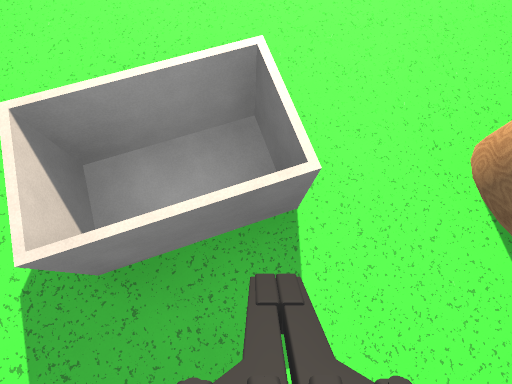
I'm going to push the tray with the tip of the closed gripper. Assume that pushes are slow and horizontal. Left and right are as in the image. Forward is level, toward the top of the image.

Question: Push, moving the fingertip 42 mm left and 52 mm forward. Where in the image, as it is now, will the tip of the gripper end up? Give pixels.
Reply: (172, 157)

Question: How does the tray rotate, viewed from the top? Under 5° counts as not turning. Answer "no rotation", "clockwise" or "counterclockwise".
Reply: no rotation

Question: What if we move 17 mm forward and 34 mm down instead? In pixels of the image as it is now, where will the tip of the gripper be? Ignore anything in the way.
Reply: (268, 251)

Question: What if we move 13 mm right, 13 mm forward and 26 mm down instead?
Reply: (298, 257)

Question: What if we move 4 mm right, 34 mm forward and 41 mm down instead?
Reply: (274, 220)
